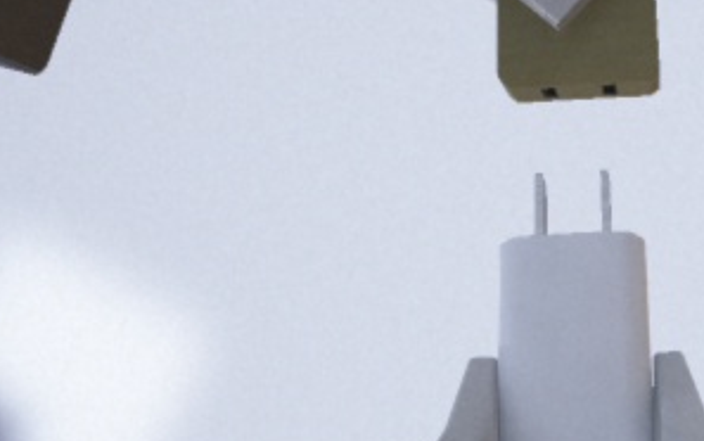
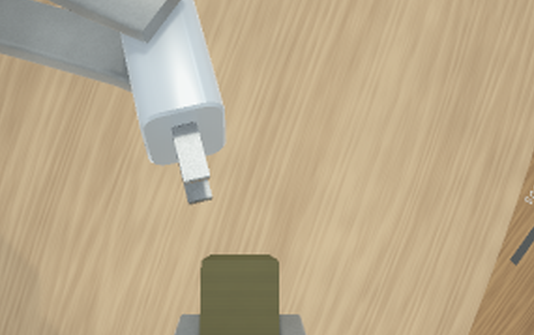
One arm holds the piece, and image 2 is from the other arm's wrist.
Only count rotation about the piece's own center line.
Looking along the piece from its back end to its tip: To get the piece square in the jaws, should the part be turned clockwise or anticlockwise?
clockwise
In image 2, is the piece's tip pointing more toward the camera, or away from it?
toward
